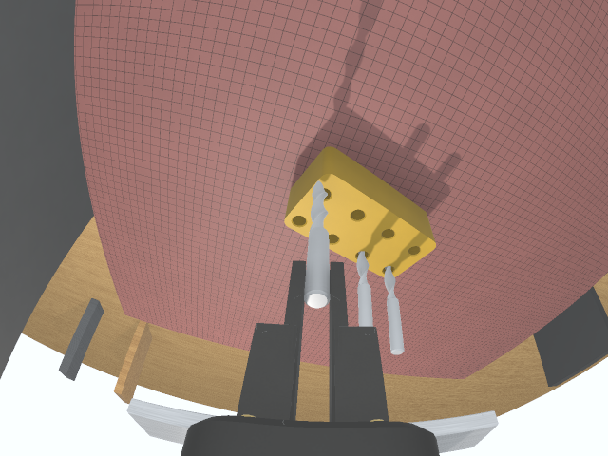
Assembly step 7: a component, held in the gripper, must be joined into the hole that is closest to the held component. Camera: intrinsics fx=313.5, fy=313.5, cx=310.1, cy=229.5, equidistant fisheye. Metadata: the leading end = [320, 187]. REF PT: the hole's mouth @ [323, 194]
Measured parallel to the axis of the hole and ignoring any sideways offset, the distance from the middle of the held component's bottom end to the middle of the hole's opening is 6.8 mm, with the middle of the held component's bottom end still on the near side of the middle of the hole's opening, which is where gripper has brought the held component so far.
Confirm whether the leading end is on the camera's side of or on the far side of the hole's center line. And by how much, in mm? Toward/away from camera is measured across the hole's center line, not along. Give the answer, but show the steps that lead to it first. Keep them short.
Leading end at [320, 187], hole at [323, 194]
Gap along the axis ≈ 6.8 mm
Pushed straight in, it lands at [320, 183]
Its miss has a component of 11.7 px towards the camera
Scale that way ≈ 0.95 px/mm
Offset = 11.7 / 0.95 = 12.3 mm
So: Camera's side, 12.3 mm
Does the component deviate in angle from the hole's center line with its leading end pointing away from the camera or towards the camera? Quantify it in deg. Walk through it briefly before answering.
Leading end at [320, 187]
50 mm back along its center line: [319, 217]
If it were straight, that would be at [317, 229]
The difference has a component of 11.1 px towards the camera
At about 1.08 px/mm, that's 11.1 / 1.08 = 10.3 mm
Its tail end leans asin(10.3 / 50) = 12° that way, so its leading end points away from the camera
So: Away, 12 degrees
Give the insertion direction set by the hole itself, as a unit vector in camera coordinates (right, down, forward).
[0.07, -0.68, 0.73]
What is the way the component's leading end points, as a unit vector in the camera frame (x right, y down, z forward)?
[0.04, -0.52, 0.85]
